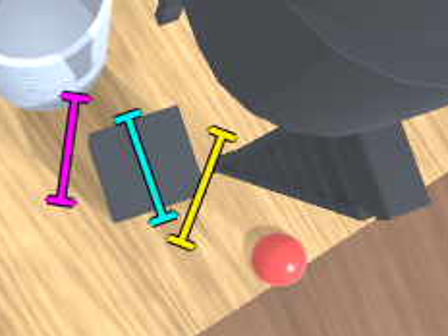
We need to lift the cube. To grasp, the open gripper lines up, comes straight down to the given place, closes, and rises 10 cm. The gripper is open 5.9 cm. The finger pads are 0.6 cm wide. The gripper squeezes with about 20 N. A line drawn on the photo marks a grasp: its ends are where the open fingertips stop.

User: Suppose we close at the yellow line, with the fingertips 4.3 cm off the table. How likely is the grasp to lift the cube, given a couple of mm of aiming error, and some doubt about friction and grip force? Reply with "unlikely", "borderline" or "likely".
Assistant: unlikely
